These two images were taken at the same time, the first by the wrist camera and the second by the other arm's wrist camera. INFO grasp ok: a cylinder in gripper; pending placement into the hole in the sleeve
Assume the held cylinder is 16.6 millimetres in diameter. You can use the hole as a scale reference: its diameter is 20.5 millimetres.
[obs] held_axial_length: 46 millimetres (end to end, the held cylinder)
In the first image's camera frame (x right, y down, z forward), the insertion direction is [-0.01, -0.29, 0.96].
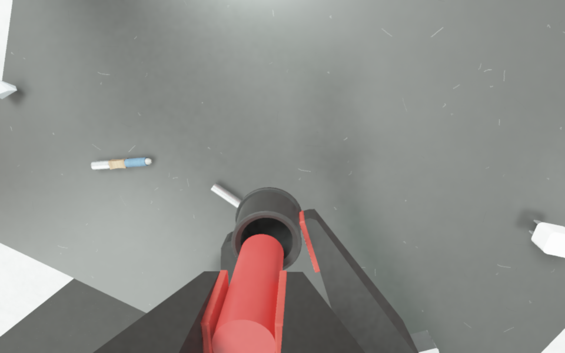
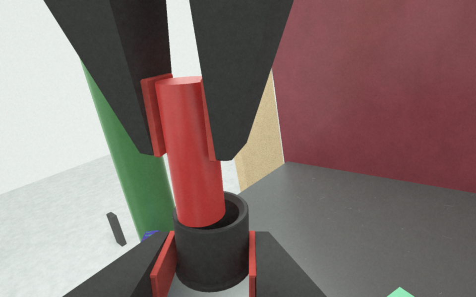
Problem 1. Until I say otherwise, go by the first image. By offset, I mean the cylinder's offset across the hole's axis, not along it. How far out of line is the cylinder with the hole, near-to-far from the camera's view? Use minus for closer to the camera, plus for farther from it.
+4 mm
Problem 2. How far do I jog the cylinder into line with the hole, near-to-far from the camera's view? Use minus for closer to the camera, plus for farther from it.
-4 mm
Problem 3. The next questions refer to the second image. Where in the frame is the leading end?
(201, 212)
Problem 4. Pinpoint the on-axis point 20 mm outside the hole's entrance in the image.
(207, 157)
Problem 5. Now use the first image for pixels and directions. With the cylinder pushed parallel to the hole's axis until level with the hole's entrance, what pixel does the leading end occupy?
(262, 252)
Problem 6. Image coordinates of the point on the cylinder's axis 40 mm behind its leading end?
(246, 330)
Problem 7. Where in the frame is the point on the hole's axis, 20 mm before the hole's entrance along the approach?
(263, 273)
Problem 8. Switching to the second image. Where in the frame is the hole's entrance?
(210, 208)
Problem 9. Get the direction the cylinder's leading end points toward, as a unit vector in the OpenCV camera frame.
[0.06, 0.93, 0.36]
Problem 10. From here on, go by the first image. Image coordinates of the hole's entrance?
(266, 244)
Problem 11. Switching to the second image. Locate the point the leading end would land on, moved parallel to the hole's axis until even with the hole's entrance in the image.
(201, 213)
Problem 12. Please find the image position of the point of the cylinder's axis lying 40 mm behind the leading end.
(186, 98)
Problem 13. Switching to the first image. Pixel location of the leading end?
(262, 253)
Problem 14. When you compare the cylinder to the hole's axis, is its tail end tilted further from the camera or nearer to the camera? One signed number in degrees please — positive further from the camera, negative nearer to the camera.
1
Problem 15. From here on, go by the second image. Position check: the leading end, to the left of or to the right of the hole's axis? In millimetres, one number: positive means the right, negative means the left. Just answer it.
-3
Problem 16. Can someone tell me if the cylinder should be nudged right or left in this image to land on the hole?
It should be nudged right.
